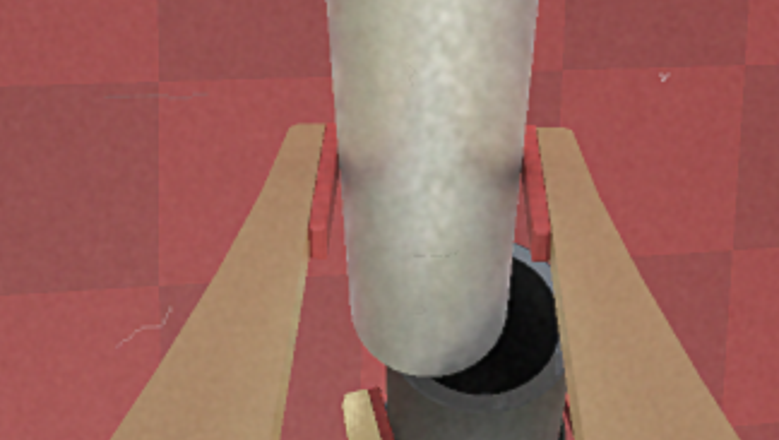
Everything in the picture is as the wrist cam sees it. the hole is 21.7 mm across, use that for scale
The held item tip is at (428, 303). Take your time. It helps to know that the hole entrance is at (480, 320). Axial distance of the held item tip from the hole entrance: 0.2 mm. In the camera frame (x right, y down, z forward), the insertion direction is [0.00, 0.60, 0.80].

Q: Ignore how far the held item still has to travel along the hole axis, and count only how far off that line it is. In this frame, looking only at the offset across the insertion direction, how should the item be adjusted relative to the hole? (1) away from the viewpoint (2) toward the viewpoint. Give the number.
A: 2
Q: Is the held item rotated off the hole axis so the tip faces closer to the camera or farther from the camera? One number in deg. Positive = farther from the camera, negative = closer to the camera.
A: 0.0
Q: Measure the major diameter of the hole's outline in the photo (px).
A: 160
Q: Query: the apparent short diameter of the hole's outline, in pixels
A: 145
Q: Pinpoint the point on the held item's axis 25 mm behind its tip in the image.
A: (429, 211)
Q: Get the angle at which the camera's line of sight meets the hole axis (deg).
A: 26.2
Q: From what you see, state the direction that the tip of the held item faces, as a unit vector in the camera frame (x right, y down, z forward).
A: [0.00, 0.60, 0.80]
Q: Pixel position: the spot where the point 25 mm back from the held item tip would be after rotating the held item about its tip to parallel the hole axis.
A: (429, 211)
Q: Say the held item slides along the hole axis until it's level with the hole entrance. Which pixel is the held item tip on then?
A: (428, 304)
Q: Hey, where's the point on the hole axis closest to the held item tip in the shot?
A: (480, 319)
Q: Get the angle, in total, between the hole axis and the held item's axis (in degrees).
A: 0.0
